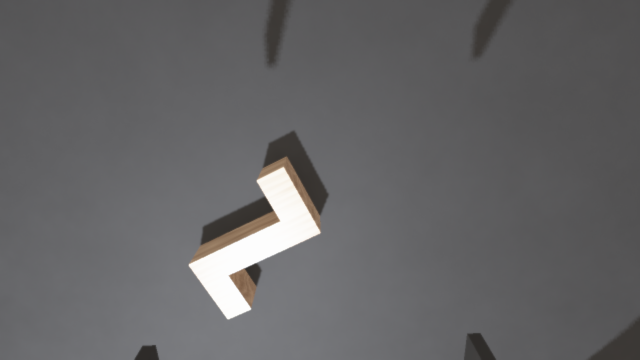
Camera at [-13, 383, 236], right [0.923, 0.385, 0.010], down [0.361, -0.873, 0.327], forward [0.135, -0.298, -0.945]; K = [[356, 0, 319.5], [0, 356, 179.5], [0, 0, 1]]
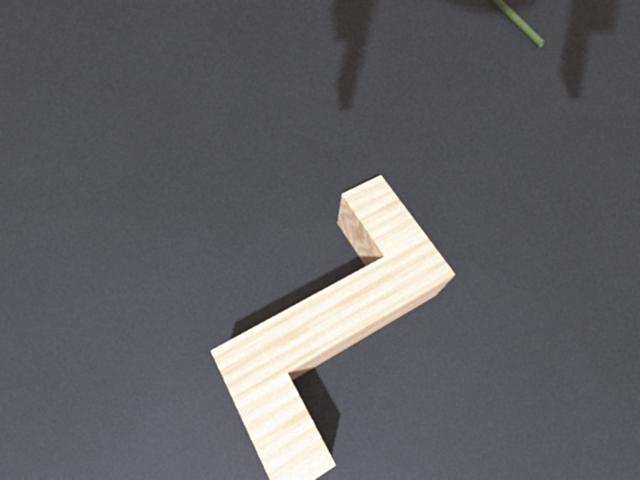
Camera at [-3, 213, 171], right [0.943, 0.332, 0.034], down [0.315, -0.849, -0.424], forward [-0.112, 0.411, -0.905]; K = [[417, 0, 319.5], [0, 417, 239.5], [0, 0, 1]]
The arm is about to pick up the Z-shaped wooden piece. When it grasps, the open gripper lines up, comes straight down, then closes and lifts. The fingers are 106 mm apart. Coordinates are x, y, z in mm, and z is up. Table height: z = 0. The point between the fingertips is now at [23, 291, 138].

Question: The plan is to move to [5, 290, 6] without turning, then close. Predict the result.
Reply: It's held firmly, and lifts cleanly.

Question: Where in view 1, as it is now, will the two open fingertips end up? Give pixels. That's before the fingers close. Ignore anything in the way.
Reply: [212, 200] and [365, 194]

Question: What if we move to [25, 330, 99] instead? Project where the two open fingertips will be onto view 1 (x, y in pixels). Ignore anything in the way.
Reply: [226, 220] and [478, 210]

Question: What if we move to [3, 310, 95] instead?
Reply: [166, 238] and [407, 229]

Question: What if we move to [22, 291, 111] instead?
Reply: [184, 308] and [436, 299]
